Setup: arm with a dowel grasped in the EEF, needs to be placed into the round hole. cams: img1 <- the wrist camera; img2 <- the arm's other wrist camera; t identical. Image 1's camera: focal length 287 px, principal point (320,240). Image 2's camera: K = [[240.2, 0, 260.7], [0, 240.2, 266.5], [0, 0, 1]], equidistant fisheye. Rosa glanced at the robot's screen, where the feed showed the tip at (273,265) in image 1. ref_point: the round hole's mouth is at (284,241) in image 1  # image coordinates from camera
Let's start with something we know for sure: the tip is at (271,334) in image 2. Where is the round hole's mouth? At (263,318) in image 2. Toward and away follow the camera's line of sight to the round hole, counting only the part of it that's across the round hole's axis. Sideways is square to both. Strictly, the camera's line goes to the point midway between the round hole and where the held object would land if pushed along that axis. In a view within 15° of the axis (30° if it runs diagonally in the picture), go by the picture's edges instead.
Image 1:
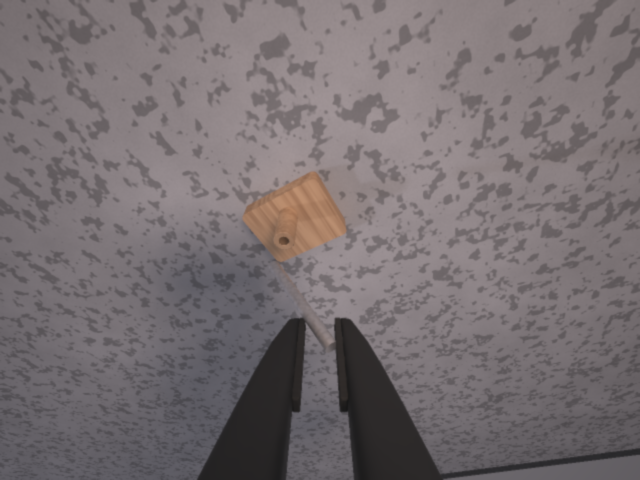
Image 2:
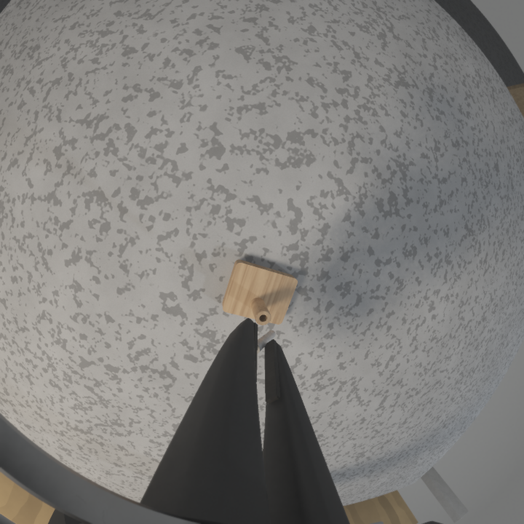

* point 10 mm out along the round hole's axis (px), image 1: (281,255)
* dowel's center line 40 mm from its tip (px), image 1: (326,339)
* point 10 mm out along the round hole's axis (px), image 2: (266,326)
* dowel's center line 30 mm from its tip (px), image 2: (261,343)
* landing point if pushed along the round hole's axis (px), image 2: (265,320)
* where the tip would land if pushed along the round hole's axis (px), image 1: (278,241)
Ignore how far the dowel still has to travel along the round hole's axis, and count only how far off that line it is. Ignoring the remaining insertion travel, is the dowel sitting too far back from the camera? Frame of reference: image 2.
Yes.
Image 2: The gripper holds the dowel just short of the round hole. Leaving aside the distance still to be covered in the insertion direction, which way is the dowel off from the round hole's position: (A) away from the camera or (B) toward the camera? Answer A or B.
A
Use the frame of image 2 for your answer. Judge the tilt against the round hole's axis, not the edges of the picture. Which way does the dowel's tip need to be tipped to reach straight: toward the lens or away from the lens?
Toward the lens, by 29°.
